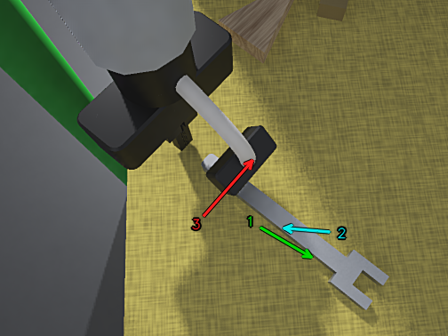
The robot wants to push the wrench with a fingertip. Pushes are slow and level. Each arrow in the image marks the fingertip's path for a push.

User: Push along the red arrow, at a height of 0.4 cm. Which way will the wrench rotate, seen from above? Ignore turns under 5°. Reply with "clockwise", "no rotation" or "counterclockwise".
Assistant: clockwise
